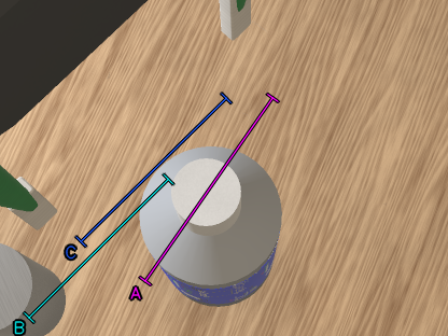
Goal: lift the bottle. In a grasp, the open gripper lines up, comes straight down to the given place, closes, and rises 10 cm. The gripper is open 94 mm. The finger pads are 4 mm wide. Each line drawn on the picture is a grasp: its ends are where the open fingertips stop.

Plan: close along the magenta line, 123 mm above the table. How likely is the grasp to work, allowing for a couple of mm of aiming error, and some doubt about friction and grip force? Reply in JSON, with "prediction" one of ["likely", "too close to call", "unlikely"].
{"prediction": "likely"}
